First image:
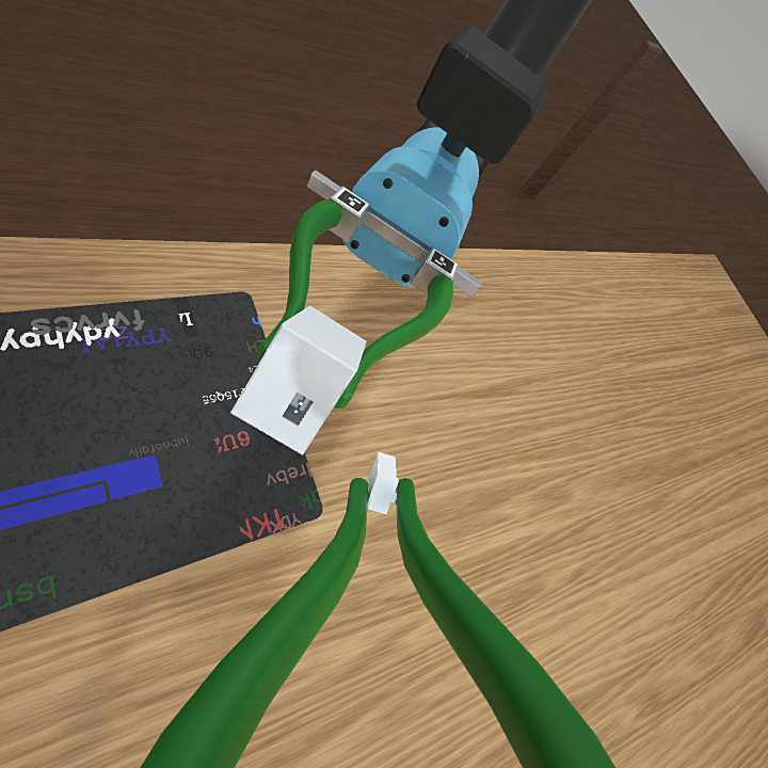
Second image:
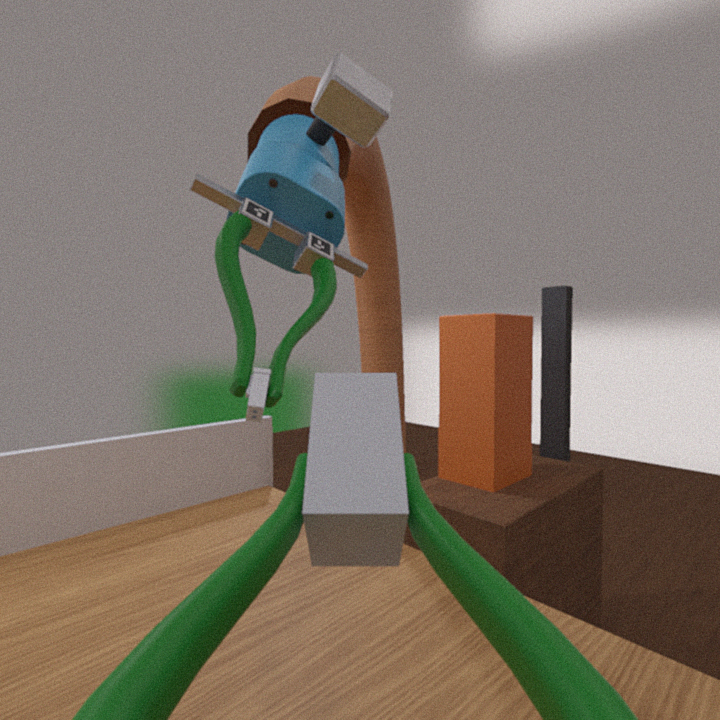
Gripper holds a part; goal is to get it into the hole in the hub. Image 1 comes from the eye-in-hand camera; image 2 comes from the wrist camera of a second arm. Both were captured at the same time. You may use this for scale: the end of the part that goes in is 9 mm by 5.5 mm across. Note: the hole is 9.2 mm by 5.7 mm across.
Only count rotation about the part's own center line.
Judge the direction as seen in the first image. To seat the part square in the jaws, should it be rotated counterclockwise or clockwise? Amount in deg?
counterclockwise, 18 deg

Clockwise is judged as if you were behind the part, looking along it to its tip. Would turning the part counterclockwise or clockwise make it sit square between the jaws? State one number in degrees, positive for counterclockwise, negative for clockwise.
18
